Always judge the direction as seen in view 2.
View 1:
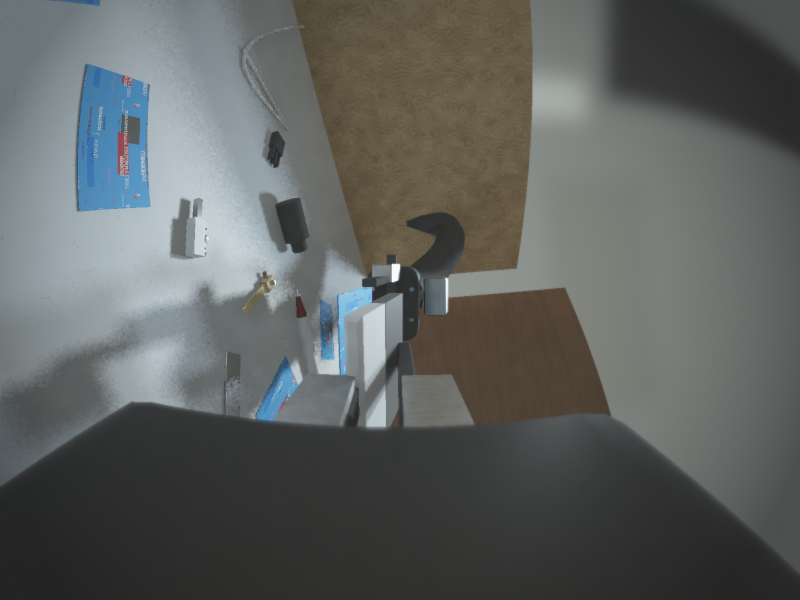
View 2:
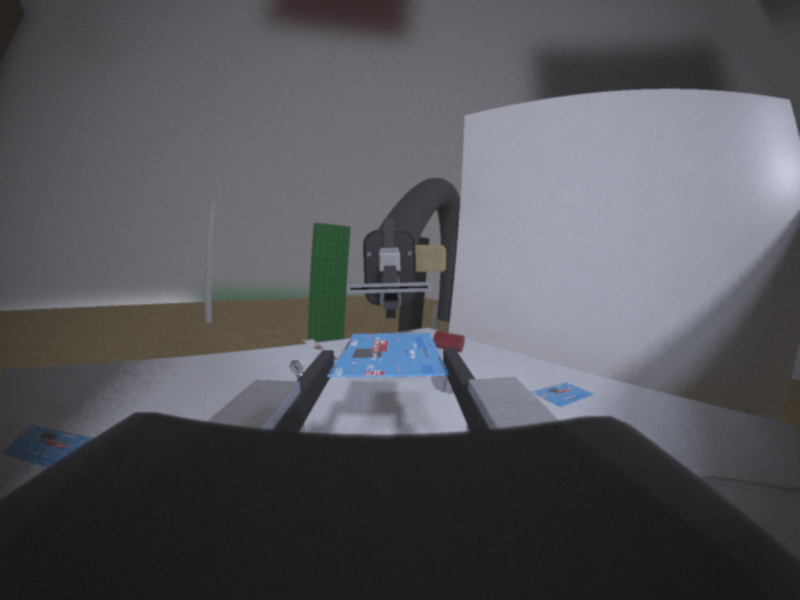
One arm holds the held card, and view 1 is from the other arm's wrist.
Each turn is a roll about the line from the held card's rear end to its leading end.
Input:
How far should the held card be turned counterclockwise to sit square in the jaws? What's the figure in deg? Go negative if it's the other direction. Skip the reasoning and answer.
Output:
0
